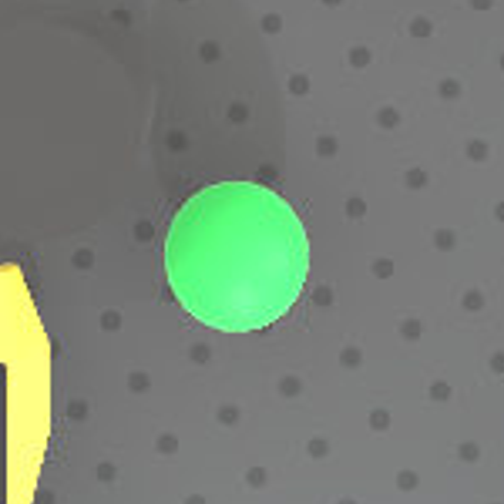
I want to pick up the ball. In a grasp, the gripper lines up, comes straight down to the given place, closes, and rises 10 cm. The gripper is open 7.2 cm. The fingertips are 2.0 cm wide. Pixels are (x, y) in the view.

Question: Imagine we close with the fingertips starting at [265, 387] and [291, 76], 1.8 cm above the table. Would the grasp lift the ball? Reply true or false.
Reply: true
